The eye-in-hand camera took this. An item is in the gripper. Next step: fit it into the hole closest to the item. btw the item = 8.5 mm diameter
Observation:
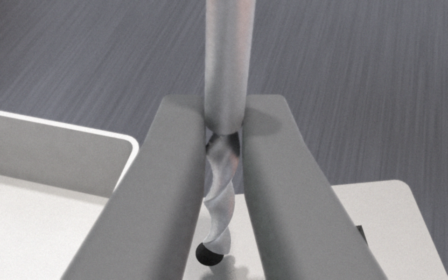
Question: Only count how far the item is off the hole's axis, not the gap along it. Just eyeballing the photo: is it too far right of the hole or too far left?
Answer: It's too far right.
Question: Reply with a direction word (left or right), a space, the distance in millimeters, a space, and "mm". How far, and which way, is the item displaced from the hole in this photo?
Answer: right 2.1 mm
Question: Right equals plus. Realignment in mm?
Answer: -2.1 mm
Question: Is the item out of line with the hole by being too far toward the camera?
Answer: Yes
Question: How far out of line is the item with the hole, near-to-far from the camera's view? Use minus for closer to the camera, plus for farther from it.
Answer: -1.9 mm
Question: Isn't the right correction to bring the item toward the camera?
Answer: No
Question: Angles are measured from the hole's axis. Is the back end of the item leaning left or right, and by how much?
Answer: Right, 2.3°
